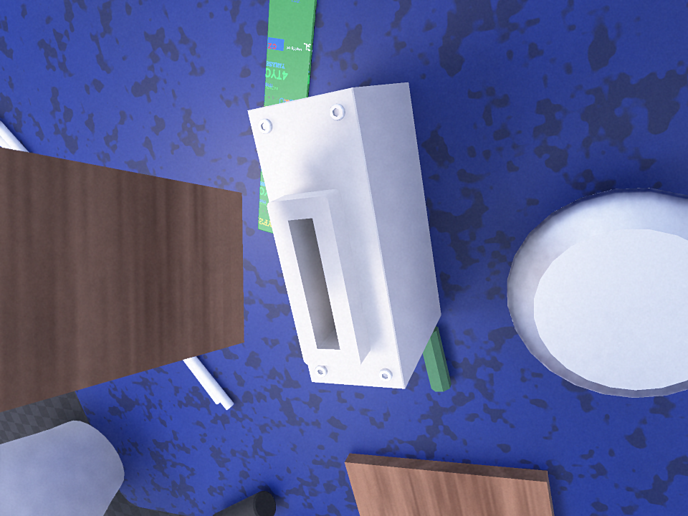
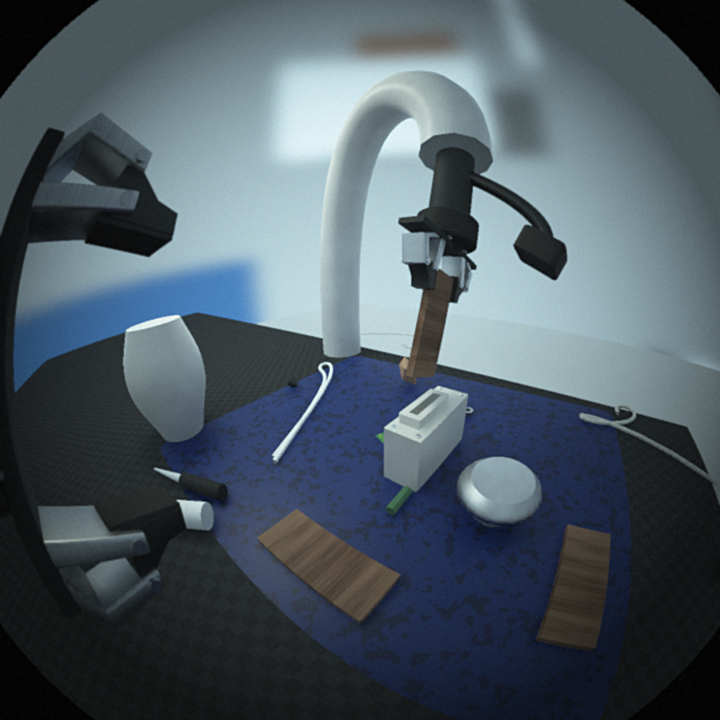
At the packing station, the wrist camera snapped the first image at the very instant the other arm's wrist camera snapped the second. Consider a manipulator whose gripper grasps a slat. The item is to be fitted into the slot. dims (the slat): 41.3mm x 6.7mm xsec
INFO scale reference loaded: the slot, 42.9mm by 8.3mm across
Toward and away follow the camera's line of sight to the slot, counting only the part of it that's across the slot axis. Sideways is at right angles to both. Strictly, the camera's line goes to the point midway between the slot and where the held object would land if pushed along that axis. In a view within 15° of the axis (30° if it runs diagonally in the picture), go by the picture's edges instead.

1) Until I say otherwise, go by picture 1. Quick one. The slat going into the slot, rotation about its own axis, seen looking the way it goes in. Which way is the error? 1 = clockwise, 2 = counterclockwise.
1
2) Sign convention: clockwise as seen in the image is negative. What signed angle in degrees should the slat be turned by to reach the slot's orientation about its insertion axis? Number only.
2
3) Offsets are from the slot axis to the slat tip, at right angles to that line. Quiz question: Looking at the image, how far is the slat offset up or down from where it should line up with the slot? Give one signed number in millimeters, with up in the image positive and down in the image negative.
+18.6 mm
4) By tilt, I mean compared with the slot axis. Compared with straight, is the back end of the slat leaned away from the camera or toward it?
Toward the camera
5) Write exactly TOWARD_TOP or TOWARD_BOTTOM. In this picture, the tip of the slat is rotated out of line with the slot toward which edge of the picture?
TOWARD_BOTTOM
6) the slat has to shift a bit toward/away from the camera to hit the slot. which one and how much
toward, 6.1 mm
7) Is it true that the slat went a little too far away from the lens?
Yes
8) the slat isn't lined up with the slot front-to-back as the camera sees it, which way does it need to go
forward, toward the camera
